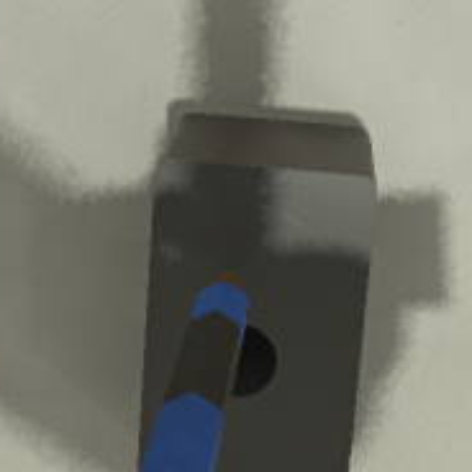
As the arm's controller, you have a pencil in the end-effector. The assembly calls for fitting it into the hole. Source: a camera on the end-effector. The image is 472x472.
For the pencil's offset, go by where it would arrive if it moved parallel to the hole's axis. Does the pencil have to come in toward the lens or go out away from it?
out
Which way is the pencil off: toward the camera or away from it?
Toward the camera, 16 mm.
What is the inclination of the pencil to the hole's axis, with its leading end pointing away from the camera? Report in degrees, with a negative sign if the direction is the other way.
0
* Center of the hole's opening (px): (237, 360)
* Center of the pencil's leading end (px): (232, 271)
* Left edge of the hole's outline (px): (198, 352)
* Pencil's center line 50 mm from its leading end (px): (201, 386)
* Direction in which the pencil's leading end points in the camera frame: [0.06, -0.24, 0.97]
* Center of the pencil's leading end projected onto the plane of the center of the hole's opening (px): (232, 270)
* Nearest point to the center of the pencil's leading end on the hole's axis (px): (237, 360)
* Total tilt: 1°
